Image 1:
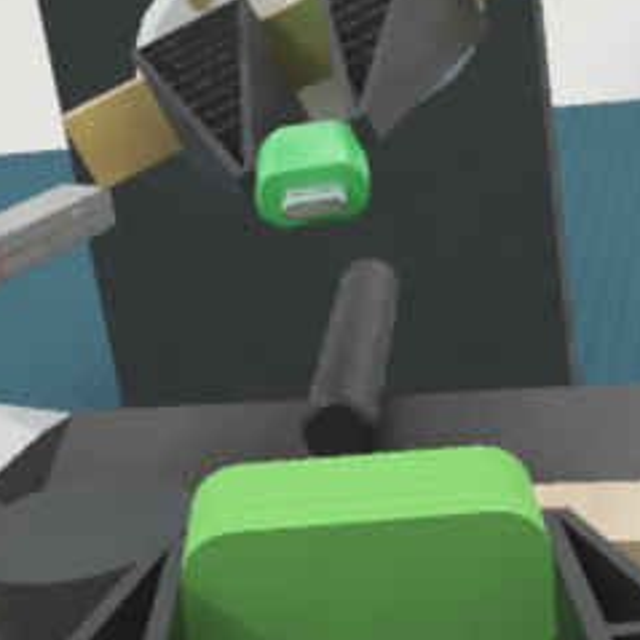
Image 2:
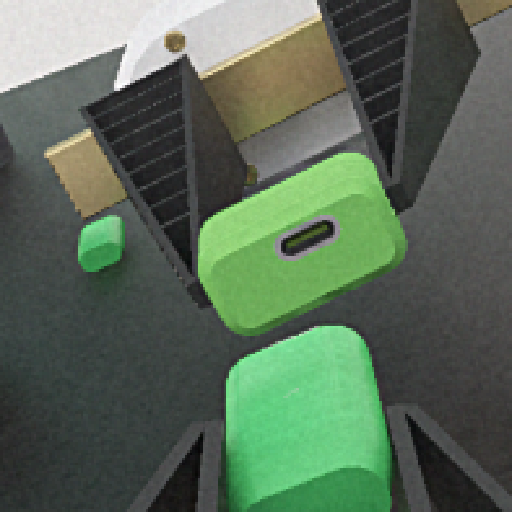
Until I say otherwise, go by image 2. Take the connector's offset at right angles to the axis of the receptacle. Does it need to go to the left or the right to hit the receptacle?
right
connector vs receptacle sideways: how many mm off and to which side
3 mm, left
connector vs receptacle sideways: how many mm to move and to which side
3 mm, right
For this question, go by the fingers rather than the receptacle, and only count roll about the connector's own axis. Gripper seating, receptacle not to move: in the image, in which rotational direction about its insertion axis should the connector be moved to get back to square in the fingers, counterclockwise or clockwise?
Clockwise
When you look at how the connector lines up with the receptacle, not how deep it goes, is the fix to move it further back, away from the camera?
Yes
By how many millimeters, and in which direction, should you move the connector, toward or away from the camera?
11 mm away from the camera
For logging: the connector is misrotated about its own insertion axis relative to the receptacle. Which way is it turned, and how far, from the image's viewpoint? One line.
clockwise 4 degrees
